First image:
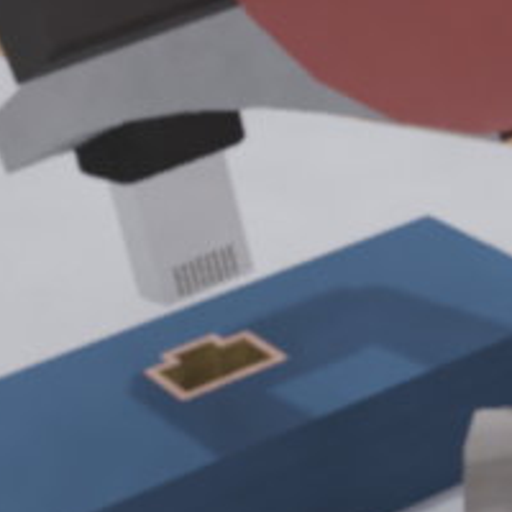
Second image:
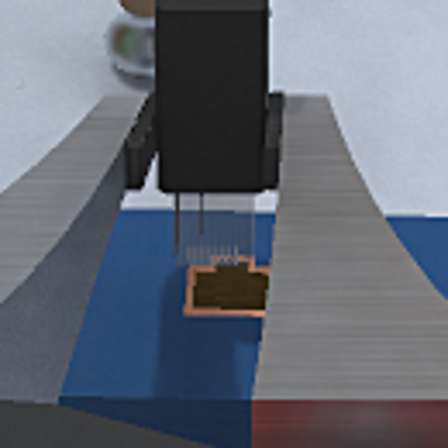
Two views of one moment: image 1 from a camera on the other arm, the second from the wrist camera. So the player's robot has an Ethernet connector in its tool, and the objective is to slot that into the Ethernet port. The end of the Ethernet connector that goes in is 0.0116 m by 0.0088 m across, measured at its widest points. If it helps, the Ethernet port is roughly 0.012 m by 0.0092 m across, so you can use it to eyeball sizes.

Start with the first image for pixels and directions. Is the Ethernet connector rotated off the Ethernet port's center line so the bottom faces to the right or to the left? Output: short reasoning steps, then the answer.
Bottom at (197, 285)
10 mm back along its center line: (175, 201)
If it were straight, that would be at (184, 204)
The difference has a component of 9.5 px to the left
At about 9.08 px/mm, that's 9.5 / 9.08 = 1.0 mm
Its top leans asin(1.0 / 10) = 6° that way, so its bottom points to the right
Answer: Right
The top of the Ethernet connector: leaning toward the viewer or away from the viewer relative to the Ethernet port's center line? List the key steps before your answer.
If it were straight, the Ethernet connector would be seen about 64° from end-on
It's seen about 73° from end-on
Its top leans 73 - 64 = 9° away from the viewer, so its bottom points toward the viewer
Answer: Away
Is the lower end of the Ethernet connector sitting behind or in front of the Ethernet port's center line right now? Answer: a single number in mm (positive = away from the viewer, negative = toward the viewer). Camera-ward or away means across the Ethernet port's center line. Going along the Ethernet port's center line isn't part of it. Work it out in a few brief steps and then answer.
The first image: bottom at (197, 285), Ethernet port at (215, 365)
The second image: bottom at (215, 253), Ethernet port at (230, 290)
Let g be the gap along the axis, d the offset away from the first image's camera, and s the offset to the right in the first image
s ≈ -0.7 mm
In the first image it looks 9.1 mm out along the axis: 0.88 g + 0.47 d = 9.1
In the second image it looks -2.5 mm across the axis (right is positive): 0.47 d + 0.88 s = -2.5
Solving: g = 12.5 mm, d = -4.0 mm
Answer: -4.0
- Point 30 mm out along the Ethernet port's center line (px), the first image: (179, 126)
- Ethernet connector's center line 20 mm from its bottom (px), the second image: (214, 140)
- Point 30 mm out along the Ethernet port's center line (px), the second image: (234, 153)
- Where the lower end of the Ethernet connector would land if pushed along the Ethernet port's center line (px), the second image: (214, 308)
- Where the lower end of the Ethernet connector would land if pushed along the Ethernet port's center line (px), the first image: (212, 382)
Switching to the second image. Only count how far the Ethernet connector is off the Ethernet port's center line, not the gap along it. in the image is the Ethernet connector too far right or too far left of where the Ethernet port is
too far left
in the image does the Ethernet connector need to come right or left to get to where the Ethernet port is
right
